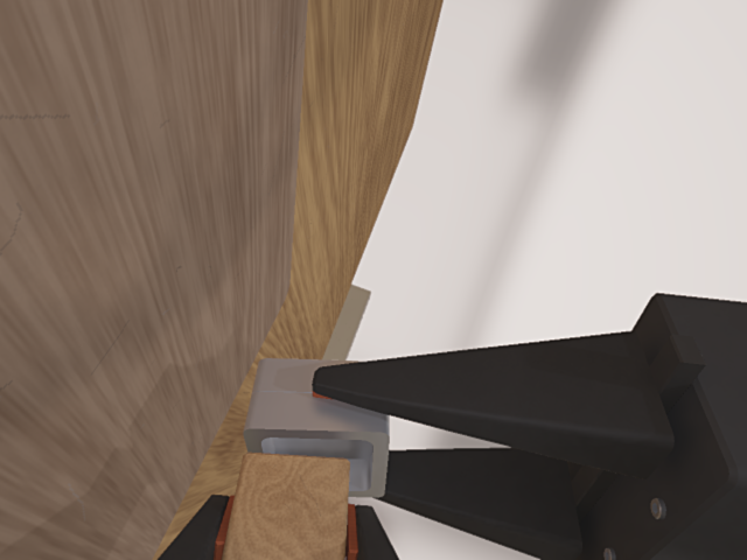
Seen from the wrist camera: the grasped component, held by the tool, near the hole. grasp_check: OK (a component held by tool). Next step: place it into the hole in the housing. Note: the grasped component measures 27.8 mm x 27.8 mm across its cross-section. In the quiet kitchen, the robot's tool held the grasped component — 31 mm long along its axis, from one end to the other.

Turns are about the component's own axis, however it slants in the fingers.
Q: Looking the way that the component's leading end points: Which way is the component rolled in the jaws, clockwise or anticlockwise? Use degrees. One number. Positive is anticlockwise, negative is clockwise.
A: 3

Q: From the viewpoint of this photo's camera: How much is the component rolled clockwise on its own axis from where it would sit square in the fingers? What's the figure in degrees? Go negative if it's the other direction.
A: -3

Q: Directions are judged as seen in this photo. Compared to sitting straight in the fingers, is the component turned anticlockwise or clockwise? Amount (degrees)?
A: 3° anticlockwise

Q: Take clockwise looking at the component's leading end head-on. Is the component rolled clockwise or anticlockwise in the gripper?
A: clockwise

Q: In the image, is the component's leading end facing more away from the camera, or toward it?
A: away
